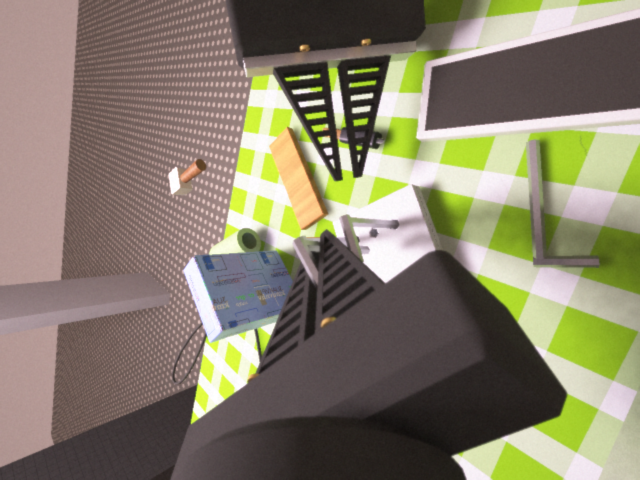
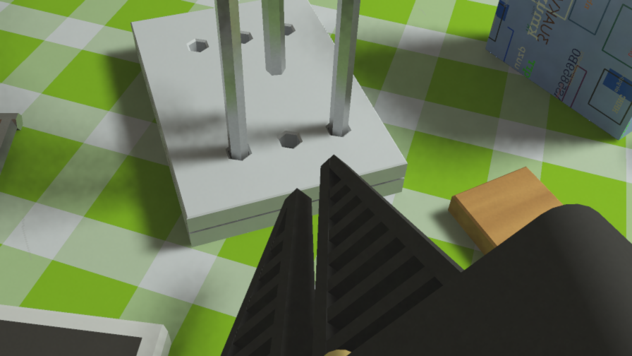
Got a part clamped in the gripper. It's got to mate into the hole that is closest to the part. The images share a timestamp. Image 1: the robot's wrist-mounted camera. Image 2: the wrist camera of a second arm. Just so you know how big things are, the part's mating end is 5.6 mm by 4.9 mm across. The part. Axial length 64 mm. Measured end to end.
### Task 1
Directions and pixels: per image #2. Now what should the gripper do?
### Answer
Tilt the part's tail end 5 degrees further from the camera, pivoting on its tip. Roll it 19 degrees clockwise, as seen from its tail end. Move the part 3.7 mm to the right and 11.1 mm nearer to the camera. Then push it straight in.
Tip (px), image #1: (366, 250)
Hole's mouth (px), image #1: (373, 232)
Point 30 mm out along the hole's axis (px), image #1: (348, 232)
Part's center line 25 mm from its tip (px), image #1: (344, 248)
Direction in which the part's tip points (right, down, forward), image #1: [0.61, 0.07, 0.79]
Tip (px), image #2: (275, 69)
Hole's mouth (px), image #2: (289, 139)
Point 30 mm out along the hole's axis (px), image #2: (289, 55)
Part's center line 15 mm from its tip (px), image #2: (273, 27)
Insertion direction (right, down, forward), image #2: [-0.03, 0.66, 0.75]
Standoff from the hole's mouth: 16.5 mm
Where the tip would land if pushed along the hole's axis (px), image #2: (276, 113)
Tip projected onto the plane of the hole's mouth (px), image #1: (379, 249)
